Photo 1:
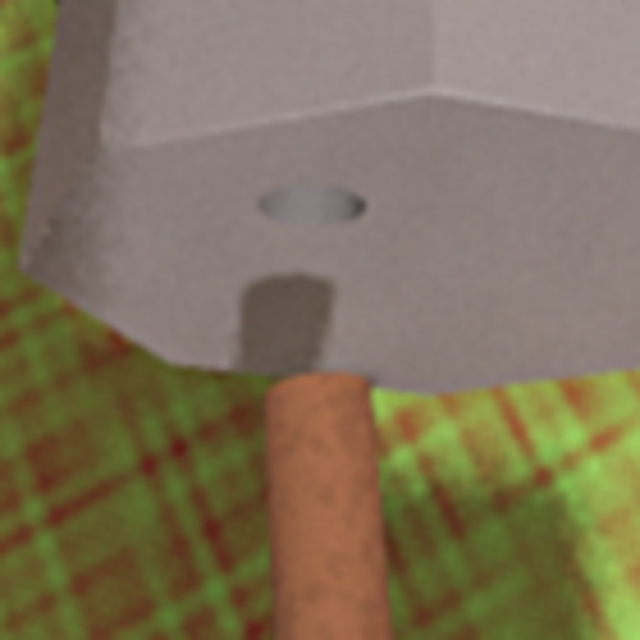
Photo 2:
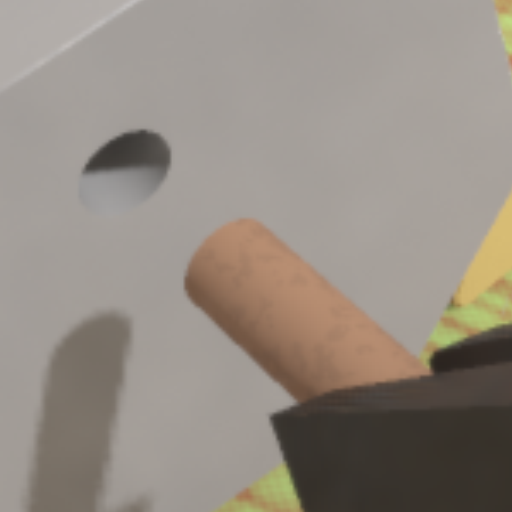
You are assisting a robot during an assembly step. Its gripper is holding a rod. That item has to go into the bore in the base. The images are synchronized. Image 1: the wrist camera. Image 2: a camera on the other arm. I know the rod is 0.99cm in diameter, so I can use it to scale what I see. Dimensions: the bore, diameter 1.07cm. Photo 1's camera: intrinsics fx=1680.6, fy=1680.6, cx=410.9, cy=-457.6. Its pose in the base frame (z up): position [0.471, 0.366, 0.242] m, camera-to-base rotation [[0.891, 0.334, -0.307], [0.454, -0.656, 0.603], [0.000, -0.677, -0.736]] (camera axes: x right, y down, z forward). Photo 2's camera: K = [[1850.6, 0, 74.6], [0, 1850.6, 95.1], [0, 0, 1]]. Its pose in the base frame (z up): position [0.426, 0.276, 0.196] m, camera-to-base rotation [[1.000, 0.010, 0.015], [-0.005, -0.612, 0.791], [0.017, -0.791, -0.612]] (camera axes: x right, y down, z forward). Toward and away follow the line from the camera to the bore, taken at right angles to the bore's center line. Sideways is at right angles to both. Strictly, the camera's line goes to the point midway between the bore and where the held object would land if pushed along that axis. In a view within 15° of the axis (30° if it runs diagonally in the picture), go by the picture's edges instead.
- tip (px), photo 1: [317, 392]
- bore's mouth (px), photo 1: [311, 206]
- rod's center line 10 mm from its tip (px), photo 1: [325, 515]
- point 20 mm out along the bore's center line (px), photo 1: [302, 428]
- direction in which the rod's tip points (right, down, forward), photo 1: [-0.10, -0.71, 0.70]
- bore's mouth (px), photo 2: [124, 173]
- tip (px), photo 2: [226, 262]
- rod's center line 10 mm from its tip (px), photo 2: [293, 323]
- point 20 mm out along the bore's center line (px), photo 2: [227, 297]
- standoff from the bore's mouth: 18 mm
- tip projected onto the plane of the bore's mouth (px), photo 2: [137, 155]
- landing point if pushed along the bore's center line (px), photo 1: [324, 198]
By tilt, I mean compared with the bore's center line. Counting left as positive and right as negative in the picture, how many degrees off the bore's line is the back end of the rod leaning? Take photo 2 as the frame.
-6.2°
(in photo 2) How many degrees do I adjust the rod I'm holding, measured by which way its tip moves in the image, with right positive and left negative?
6.2°
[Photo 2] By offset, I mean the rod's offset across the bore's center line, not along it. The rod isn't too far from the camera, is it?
No, it isn't.
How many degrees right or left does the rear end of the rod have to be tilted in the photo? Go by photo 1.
5.9° left.
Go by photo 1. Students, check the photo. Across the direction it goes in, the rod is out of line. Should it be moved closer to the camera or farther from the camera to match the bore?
Farther
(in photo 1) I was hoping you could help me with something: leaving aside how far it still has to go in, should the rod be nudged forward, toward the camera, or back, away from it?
back
